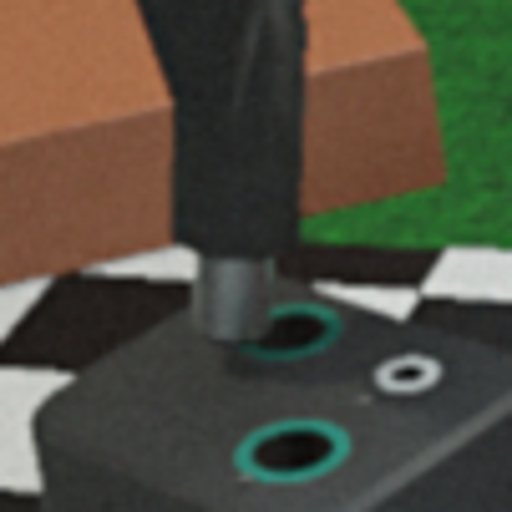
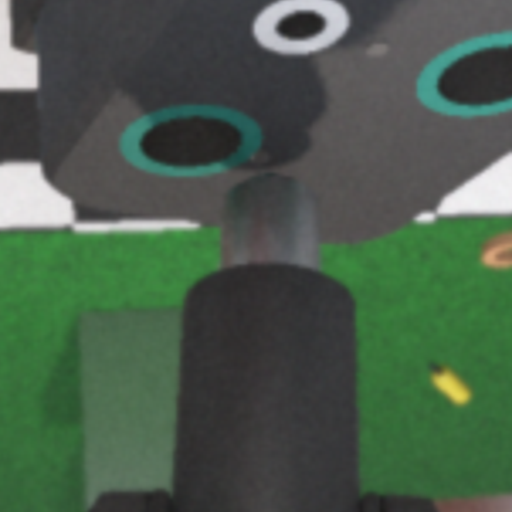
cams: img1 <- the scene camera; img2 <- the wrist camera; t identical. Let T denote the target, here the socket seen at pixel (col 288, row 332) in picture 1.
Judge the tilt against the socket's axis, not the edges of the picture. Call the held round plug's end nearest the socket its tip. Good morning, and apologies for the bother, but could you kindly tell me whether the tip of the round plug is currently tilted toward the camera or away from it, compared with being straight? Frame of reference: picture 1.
Toward

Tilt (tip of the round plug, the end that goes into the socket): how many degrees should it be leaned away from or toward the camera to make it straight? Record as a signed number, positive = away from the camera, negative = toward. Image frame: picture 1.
2.8°
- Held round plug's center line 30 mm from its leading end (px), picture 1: (238, 118)
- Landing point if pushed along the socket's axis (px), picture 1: (235, 362)

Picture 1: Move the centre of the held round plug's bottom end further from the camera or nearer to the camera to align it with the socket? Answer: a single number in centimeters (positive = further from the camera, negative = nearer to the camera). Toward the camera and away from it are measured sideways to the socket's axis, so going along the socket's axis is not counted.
0.57
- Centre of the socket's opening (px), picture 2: (191, 142)
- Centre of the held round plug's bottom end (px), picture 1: (231, 335)
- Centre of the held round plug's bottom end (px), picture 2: (271, 194)

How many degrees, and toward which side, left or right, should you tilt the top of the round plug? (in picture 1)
10.9 degrees, left

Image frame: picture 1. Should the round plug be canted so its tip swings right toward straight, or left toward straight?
Right
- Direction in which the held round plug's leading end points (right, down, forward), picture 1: [-0.03, 0.99, 0.16]
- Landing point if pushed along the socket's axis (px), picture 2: (268, 161)

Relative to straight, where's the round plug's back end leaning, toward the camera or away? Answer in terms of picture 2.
It's leaning toward the camera.

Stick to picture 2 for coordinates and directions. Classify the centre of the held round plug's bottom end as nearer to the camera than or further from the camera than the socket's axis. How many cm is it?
Further, 0.54 cm

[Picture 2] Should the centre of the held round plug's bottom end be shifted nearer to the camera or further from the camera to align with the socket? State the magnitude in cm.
Nearer, 0.54 cm

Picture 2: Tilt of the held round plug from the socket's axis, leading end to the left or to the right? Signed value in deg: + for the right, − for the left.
6.1
